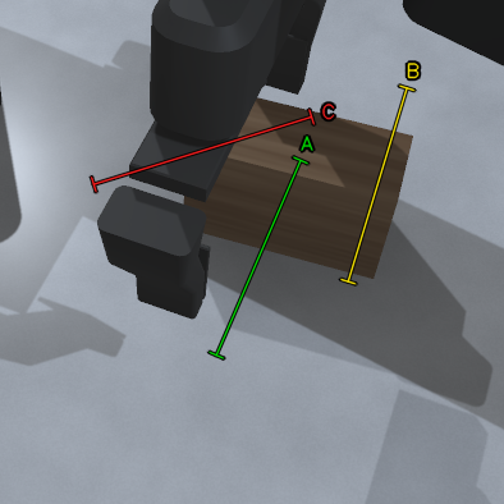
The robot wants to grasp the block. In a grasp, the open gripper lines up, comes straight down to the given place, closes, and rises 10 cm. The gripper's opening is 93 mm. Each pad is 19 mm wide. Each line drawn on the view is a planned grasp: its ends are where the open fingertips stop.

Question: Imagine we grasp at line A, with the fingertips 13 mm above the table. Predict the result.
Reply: It's held firmly, and lifts cleanly.
